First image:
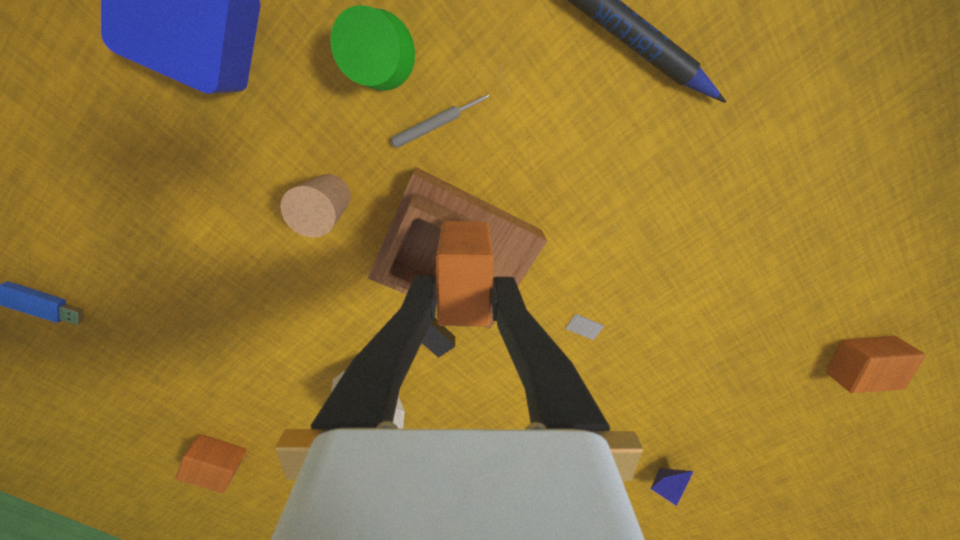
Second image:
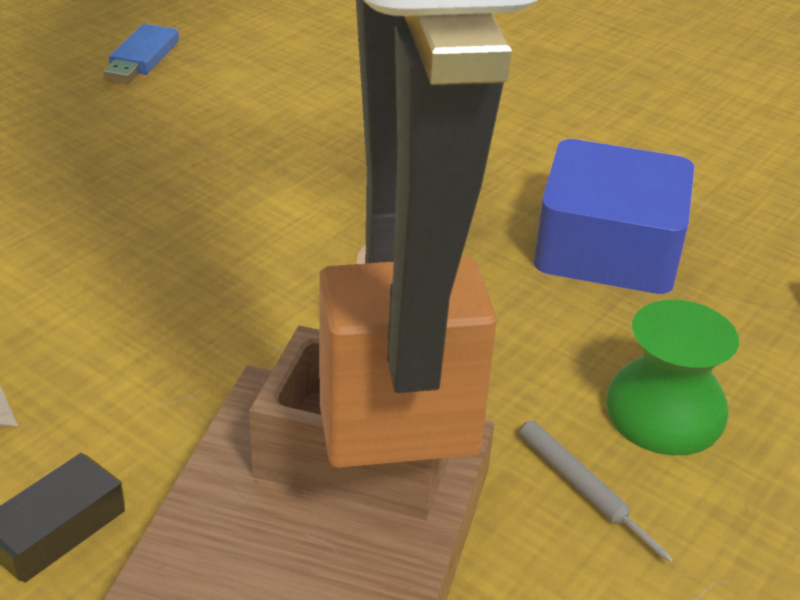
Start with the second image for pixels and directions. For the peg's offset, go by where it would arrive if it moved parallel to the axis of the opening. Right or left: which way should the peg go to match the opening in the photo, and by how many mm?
Left, 10 mm
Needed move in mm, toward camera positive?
-22 mm
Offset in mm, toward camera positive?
22 mm
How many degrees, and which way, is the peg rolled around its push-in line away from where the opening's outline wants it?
26° counterclockwise.
